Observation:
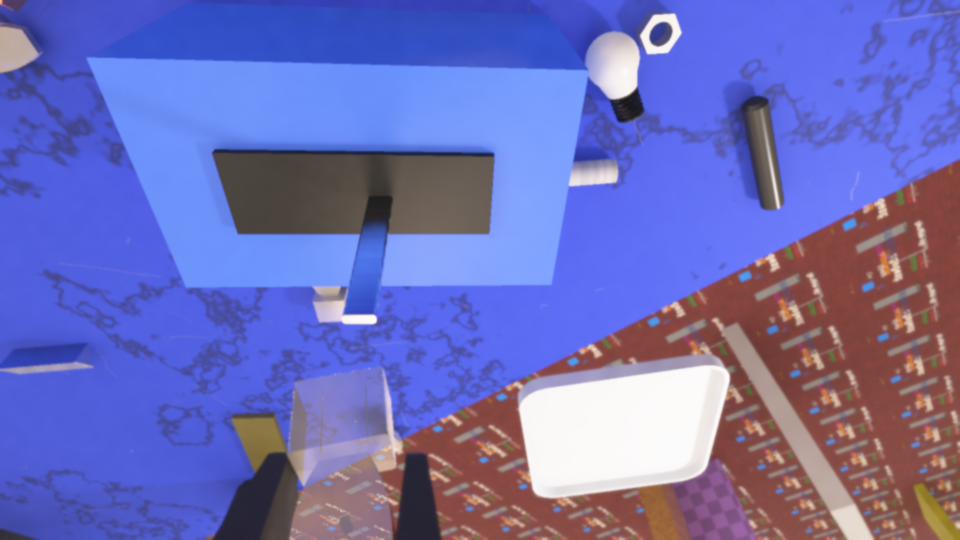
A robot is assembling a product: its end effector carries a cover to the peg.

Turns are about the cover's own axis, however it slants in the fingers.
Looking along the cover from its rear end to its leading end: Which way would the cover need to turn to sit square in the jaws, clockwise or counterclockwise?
Clockwise
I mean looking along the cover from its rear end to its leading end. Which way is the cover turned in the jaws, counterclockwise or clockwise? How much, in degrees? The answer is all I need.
3.2 degrees counterclockwise
